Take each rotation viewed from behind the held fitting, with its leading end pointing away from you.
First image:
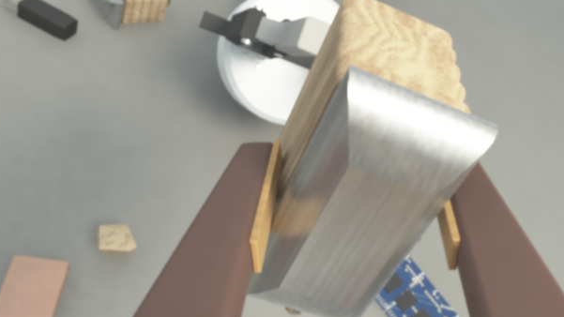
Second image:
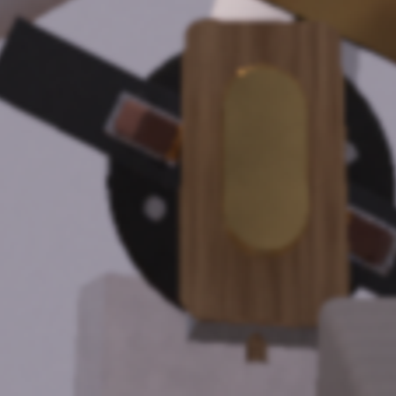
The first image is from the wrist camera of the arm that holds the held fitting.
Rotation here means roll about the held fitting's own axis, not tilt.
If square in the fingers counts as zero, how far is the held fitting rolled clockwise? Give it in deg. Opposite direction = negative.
24.5
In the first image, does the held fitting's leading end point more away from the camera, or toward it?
Away
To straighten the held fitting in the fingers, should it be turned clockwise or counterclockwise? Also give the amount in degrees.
Counterclockwise, 24.5°
